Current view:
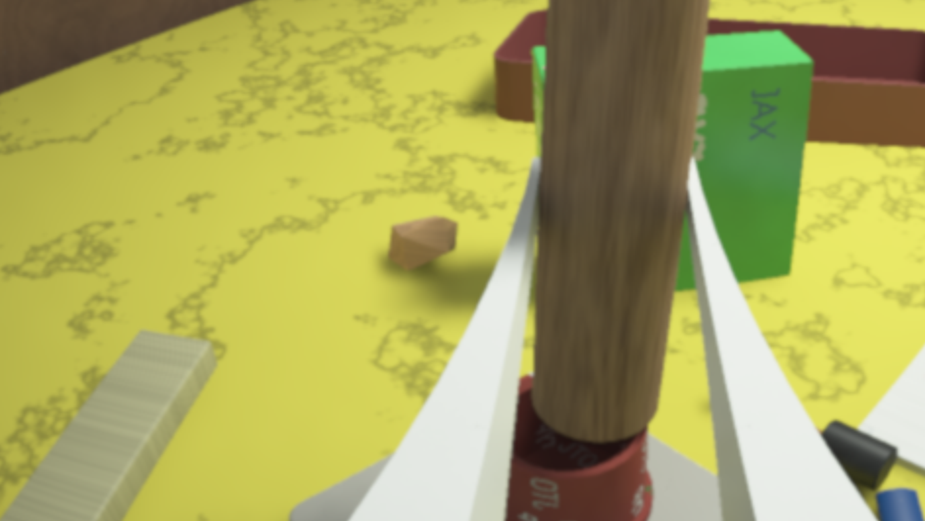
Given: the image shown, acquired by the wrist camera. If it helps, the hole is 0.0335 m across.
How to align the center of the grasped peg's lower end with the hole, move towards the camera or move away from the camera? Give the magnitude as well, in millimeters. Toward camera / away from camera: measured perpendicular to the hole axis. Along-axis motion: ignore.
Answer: 2.5 mm towards
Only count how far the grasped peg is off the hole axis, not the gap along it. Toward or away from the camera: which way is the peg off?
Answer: Away from the camera
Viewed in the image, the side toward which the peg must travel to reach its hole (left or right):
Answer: Left
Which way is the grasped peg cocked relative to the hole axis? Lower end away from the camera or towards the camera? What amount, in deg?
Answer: 0°
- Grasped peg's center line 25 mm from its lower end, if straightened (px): (594, 327)
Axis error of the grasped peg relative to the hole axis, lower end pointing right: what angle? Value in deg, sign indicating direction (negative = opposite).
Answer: -4
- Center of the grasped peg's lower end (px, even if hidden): (595, 402)
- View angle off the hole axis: 45°
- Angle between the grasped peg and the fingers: 90°
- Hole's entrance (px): (566, 417)
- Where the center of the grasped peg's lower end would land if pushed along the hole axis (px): (595, 410)
